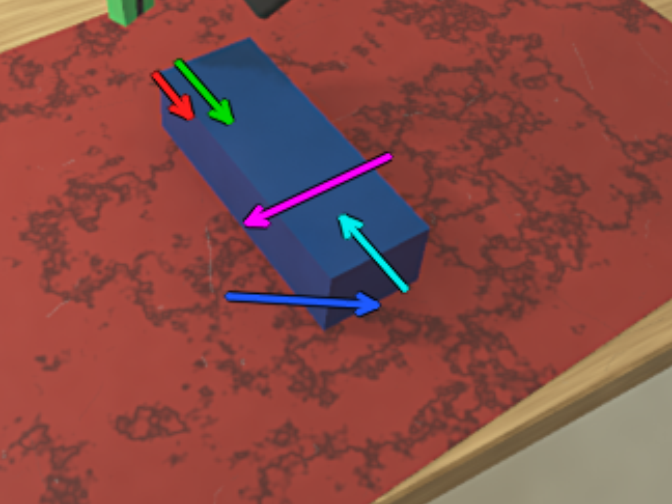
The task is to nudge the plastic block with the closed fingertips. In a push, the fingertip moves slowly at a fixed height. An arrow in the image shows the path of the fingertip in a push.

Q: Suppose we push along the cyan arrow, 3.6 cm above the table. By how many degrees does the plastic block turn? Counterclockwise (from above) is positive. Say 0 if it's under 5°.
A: 0
